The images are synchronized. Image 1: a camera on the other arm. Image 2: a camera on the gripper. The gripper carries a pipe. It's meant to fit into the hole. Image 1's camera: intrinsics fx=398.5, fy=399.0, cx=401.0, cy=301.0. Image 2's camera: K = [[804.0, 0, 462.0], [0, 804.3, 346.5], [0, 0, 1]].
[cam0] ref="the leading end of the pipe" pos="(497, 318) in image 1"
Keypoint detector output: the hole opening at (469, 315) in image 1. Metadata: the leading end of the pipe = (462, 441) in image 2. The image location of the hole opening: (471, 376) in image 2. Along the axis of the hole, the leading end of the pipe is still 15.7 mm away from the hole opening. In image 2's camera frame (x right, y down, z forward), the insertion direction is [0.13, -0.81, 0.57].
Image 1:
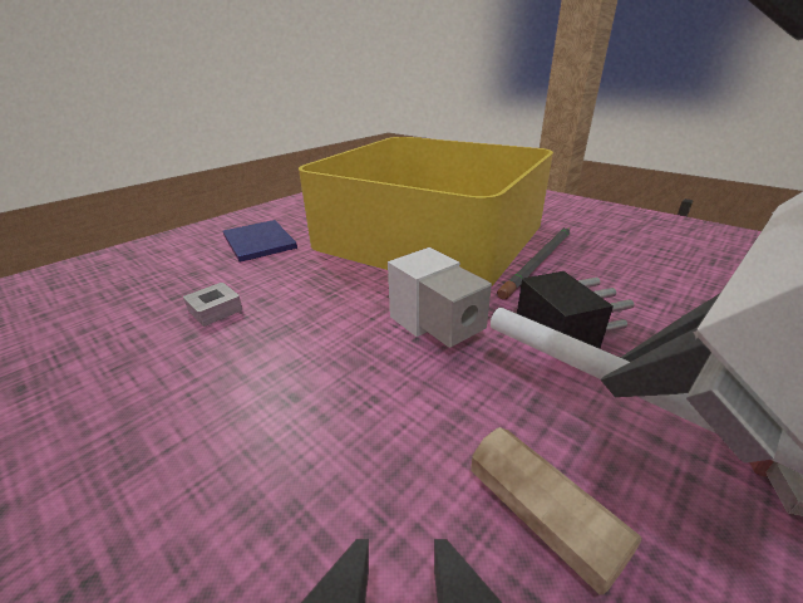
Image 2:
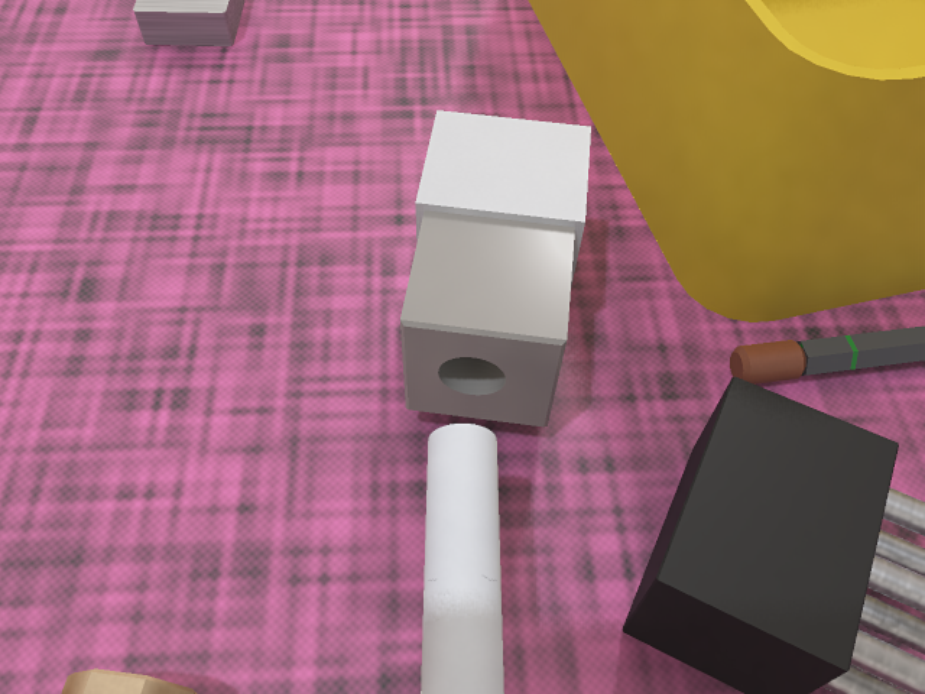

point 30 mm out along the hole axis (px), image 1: (520, 347)
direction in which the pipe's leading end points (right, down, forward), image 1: [-0.70, -0.35, 0.63]
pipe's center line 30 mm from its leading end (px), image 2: (462, 654)
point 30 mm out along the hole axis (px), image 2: (445, 552)
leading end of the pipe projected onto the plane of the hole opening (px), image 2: (475, 352)
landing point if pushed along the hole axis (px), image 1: (471, 303)

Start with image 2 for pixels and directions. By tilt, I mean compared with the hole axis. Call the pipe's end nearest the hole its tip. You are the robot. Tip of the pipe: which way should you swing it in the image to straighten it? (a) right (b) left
a

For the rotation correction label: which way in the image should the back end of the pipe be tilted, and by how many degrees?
Left, 7°

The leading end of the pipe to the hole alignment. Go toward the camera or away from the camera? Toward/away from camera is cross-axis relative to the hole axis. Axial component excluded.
away

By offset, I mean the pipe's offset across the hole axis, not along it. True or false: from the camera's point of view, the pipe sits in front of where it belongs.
True
